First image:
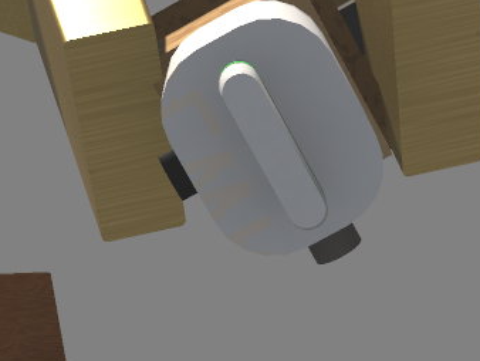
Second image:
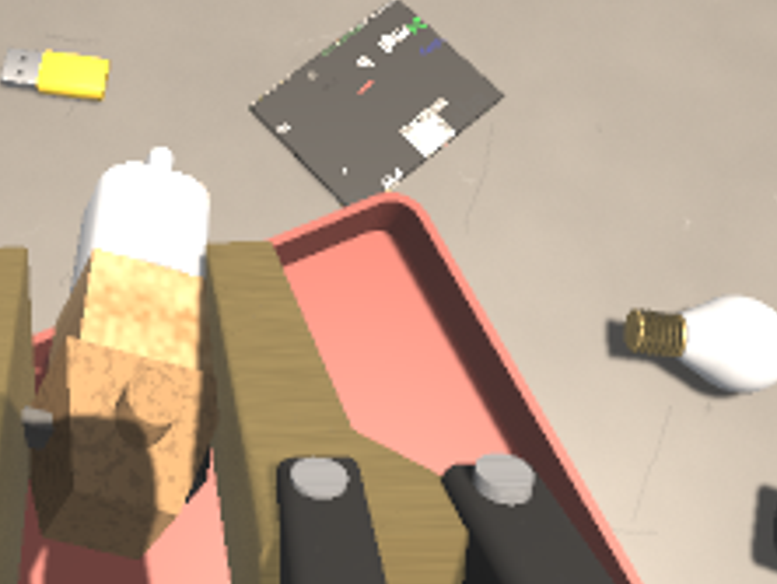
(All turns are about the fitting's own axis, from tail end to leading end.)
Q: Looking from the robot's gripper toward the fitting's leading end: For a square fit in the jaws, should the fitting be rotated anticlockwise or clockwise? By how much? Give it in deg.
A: anticlockwise, 18.0°
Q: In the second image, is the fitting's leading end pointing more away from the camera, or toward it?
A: away
